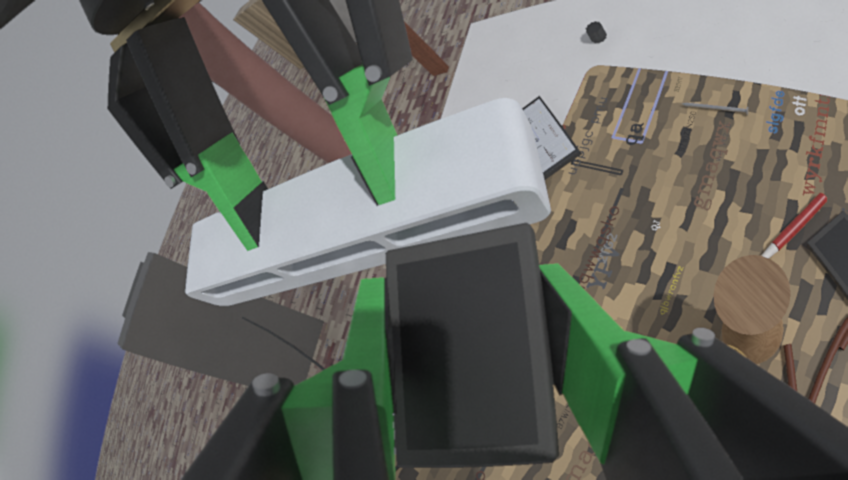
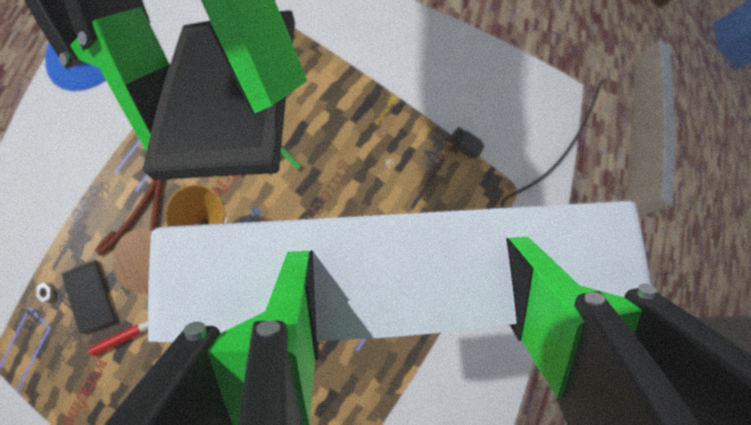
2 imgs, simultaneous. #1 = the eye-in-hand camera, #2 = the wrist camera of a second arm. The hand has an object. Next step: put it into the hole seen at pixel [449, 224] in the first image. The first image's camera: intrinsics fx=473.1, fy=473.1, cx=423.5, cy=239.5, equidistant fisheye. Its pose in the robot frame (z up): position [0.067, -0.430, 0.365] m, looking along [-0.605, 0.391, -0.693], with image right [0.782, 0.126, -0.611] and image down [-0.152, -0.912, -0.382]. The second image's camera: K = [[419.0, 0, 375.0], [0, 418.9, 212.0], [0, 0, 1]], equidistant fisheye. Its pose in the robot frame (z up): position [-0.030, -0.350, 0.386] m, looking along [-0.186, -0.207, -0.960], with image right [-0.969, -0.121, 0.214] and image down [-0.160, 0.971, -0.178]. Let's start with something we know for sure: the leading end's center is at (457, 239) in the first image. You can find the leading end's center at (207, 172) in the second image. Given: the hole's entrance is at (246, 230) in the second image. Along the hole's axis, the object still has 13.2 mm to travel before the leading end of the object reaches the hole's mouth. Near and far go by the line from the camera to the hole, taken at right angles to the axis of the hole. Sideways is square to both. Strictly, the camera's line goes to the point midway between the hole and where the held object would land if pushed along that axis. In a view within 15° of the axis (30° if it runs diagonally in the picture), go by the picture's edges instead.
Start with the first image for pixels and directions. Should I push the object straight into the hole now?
No. Swing the object's rear end 4 deg towards the camera, pivoting on its leading end. Twist it 4 deg counterclockwise, as seen from its rear end. Shift the object 1.8 mm left and 17.7 mm away from the camera. Then push it straight in.

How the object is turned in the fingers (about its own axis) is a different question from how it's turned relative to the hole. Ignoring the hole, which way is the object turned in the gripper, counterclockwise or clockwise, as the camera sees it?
It's turned counterclockwise in the gripper.

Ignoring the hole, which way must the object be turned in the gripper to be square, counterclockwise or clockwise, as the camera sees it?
It must be turned clockwise in the gripper.
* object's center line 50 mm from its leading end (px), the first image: (473, 426)
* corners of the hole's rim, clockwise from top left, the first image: (381, 236), (510, 198), (520, 211), (397, 246)
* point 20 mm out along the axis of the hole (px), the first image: (456, 283)
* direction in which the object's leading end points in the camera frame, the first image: [-0.06, -0.94, 0.33]
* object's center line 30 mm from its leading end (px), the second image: (222, 87)
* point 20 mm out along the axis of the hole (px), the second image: (248, 170)
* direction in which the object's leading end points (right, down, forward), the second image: [0.02, 0.94, -0.35]
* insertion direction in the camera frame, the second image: [0.07, 0.95, -0.29]
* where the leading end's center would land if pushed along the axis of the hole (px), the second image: (204, 217)
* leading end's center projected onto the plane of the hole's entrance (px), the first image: (452, 197)
